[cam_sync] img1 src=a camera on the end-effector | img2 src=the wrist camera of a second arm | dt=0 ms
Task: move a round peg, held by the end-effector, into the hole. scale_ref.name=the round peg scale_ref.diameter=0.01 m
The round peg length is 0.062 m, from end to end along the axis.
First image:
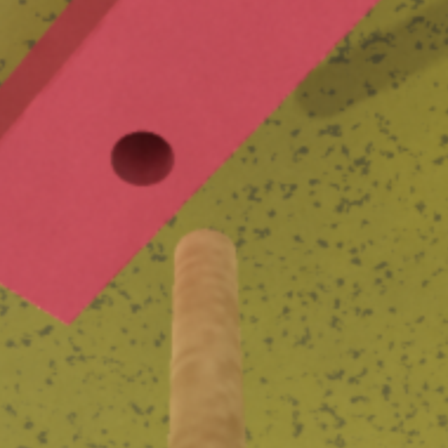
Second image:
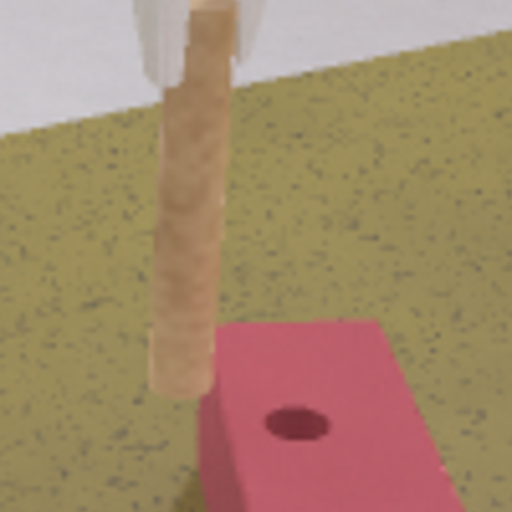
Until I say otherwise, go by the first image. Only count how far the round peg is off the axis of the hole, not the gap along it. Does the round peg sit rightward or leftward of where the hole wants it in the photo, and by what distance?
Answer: Rightward, 10.1 mm
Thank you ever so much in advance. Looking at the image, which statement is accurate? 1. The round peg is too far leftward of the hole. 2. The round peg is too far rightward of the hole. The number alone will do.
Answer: 2
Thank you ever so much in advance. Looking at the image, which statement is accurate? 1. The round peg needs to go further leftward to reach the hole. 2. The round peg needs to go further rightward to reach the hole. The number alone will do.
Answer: 1
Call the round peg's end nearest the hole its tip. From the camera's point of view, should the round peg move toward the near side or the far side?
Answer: Toward the near side.
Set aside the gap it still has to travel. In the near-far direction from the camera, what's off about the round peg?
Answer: It's too far from the camera.
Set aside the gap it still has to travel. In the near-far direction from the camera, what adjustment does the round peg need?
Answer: Move it nearer the camera.
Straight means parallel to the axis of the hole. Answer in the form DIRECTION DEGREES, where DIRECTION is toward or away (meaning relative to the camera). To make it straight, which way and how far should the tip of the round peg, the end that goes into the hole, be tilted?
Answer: toward 2
